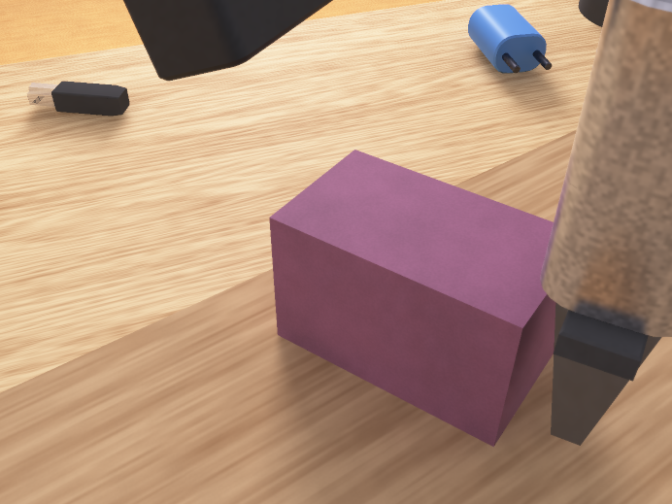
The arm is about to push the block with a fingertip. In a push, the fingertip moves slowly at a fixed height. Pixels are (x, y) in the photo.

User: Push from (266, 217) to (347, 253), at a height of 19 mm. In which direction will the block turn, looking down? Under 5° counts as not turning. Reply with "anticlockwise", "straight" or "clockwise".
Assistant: straight
